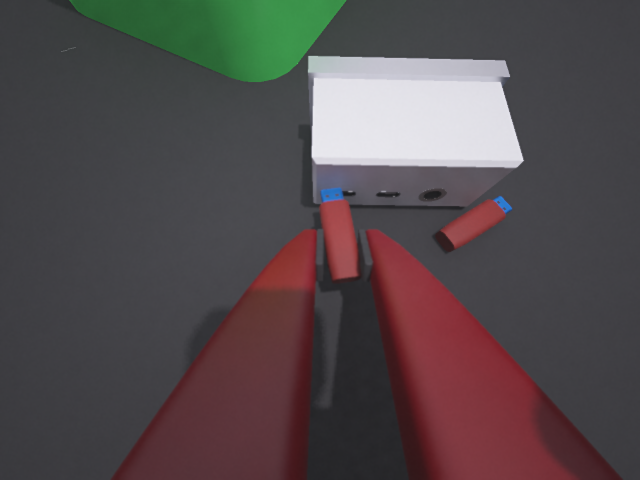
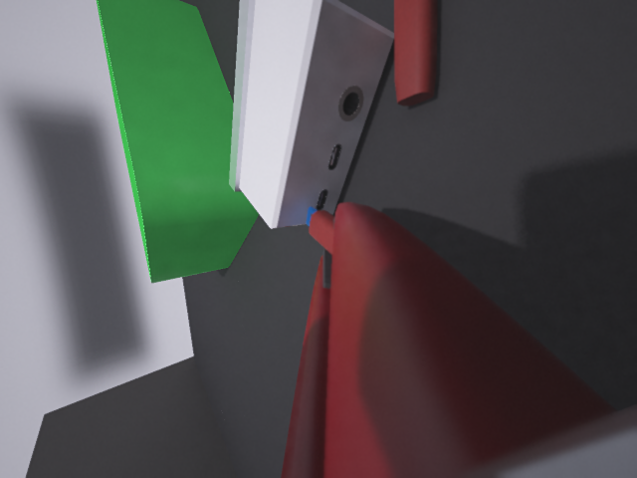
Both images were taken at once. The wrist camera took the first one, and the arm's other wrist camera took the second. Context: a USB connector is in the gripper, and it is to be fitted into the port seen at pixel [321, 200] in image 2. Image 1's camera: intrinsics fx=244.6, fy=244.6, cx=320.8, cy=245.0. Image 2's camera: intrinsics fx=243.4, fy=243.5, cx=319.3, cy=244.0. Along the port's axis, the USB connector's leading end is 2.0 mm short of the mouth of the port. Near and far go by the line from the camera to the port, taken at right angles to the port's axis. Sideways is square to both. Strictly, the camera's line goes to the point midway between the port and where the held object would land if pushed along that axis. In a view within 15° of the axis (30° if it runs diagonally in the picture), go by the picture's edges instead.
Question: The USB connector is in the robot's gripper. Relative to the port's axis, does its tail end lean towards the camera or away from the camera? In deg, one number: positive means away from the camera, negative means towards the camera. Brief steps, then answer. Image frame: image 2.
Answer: Leading end at (309, 215)
10 mm back along its center line: (322, 226)
If it were straight, that would be at (322, 229)
The difference has a component of 2.1 px towards the camera
At about 1.58 px/mm, that's 2.1 / 1.58 = 1.3 mm
Its tail end leans asin(1.3 / 10) = 7° that way, so its leading end points away from the camera
Answer: -7
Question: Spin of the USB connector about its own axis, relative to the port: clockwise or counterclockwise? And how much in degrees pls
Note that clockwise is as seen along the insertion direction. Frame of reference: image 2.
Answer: counterclockwise, 2°
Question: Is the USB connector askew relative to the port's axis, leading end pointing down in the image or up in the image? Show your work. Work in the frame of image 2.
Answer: Leading end at (309, 215)
10 mm back along its center line: (322, 226)
If it were straight, that would be at (322, 229)
The difference has a component of 2.1 px up in the image
At about 2.58 px/mm, that's 2.1 / 2.58 = 0.8 mm
Its tail end leans asin(0.8 / 10) = 5° that way, so its leading end points down in the image
Answer: down
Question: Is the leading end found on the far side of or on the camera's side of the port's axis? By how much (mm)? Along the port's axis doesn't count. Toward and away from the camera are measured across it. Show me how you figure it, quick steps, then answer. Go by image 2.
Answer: Image 2: leading end at (309, 215), port at (321, 200)
Image 1: leading end at (330, 190), port at (343, 193)
Let g be the gap along the axis, d the offset away from image 2's camera, and s the offset downward in image 2
s ≈ 8.2 mm
In image 2 it looks 0.2 mm out along the axis: 0.74 g + 0.67 d - 0.04 s = 0.2
In image 1 it looks -4.9 mm across the axis (right is positive): -0.69 d - 0.73 s = -4.9
Solving: g = 2.1 mm, d = -1.6 mm
Answer: camera's side, 1.6 mm
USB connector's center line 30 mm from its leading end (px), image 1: (344, 264)
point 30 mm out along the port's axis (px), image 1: (345, 265)
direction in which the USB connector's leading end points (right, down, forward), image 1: [-0.13, -0.92, 0.36]
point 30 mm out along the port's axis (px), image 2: (369, 242)
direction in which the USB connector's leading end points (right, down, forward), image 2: [-0.54, -0.49, 0.69]
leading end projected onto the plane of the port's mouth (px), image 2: (306, 213)
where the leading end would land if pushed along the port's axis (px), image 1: (330, 185)
